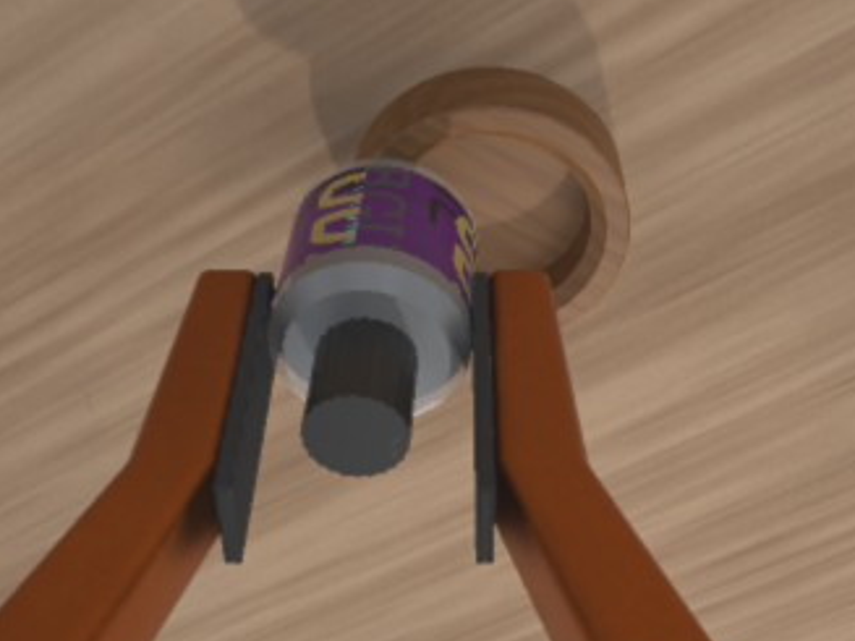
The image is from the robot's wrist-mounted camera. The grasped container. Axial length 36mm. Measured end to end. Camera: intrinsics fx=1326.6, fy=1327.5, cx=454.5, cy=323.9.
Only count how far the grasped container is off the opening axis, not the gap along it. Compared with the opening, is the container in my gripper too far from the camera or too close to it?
It's too close to the camera.

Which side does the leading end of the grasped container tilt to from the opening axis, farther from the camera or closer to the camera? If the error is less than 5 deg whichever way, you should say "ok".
ok

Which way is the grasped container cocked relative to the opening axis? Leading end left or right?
Right

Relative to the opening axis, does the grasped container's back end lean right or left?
Left

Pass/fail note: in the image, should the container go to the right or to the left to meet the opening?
To the right

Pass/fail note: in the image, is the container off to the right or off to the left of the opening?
Off to the left

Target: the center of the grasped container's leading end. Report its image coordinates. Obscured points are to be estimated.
(386, 228)

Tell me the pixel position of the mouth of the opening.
(488, 235)

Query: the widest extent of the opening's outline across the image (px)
208 px

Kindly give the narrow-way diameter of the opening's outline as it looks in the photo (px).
175 px

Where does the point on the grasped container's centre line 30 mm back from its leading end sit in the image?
(361, 396)

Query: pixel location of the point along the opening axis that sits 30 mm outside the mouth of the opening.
(493, 392)

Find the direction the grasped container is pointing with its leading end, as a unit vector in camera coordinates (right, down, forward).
[0.04, -0.61, 0.79]

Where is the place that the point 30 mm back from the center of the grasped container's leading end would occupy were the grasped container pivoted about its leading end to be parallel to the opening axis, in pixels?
(373, 391)
